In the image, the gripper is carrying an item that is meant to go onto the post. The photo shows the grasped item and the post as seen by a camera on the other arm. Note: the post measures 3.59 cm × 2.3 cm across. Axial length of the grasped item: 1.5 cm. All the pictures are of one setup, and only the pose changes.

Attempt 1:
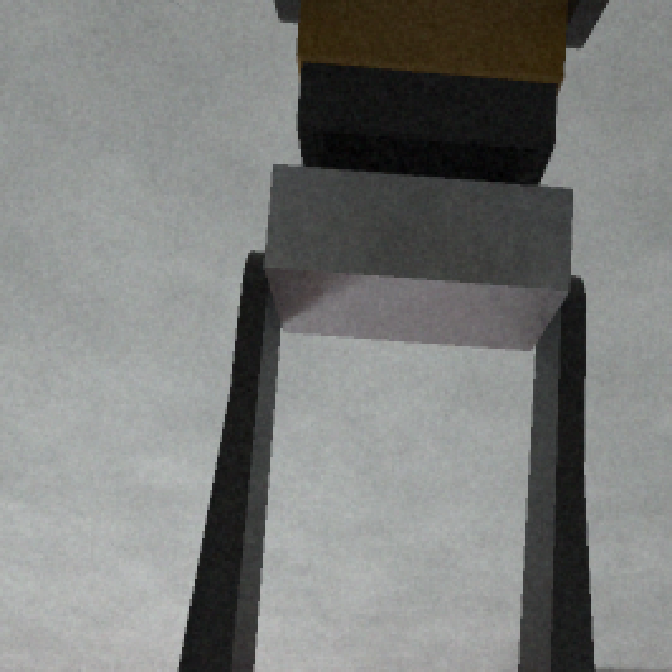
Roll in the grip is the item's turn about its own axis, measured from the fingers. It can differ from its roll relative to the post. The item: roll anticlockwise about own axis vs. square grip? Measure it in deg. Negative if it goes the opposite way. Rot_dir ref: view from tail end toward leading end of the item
0

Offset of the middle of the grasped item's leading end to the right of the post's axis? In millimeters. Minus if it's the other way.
0.0
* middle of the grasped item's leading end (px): (418, 220)
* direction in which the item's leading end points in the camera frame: [0.06, -0.99, 0.13]

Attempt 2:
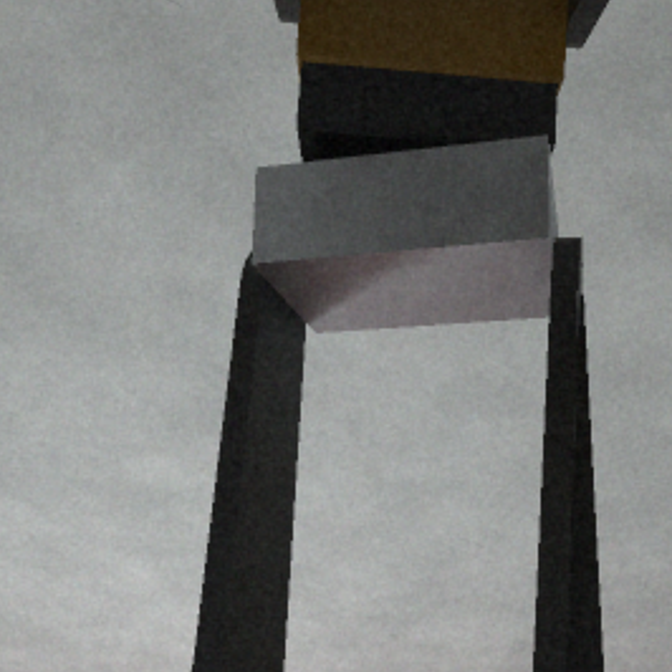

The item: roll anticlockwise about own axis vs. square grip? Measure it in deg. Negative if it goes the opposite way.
0

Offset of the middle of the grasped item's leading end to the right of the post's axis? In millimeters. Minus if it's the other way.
-0.3
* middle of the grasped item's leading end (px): (417, 200)
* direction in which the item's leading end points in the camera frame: [0.01, -0.98, 0.17]

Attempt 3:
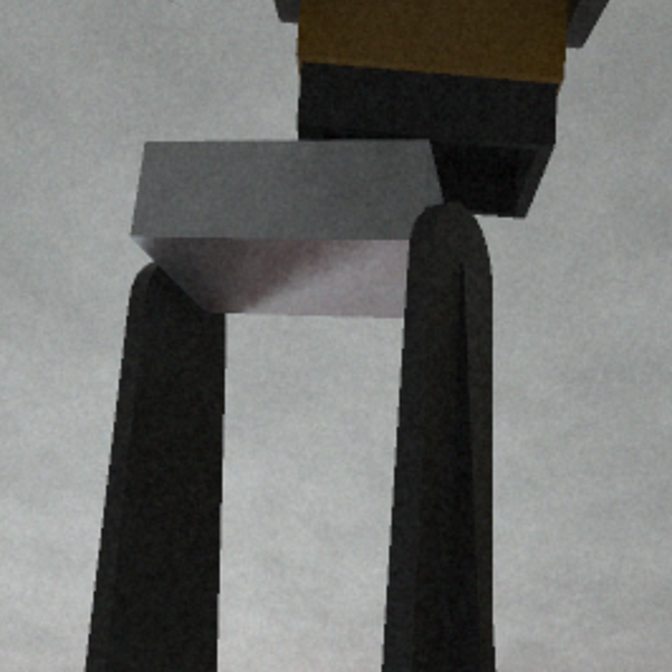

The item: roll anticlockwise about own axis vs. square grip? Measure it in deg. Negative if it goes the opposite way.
-20

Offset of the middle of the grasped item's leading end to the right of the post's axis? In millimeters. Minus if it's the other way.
-16.6
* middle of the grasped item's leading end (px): (310, 191)
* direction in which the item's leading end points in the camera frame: [0.09, -0.98, 0.17]
